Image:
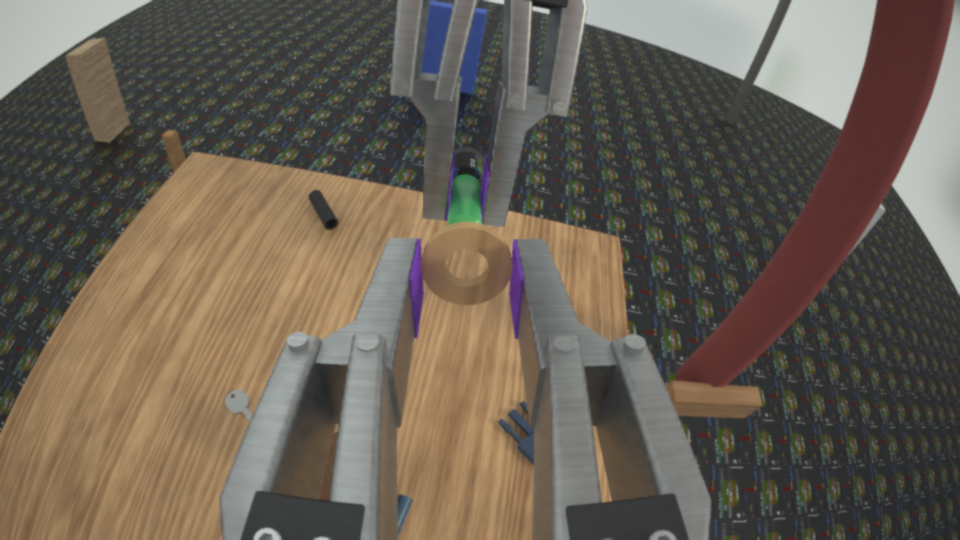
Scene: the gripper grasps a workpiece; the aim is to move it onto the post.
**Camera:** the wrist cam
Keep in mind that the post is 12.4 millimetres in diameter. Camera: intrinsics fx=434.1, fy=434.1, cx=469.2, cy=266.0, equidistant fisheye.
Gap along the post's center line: 22 mm

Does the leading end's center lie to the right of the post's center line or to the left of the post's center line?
Right

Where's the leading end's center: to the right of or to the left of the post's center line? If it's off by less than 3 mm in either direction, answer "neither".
neither
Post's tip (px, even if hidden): (464, 232)
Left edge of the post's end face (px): (452, 232)
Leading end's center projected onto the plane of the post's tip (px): (466, 228)

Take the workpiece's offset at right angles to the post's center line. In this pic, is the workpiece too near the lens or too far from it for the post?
Too near

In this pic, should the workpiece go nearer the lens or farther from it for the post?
Farther
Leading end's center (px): (466, 261)

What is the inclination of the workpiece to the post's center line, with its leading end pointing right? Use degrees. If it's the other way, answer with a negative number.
0

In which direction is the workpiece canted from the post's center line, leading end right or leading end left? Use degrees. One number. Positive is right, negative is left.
0
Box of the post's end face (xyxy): [452, 222, 476, 243]

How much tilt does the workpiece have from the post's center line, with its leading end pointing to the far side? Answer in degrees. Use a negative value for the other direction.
0
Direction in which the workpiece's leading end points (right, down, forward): [0.00, -0.53, 0.85]
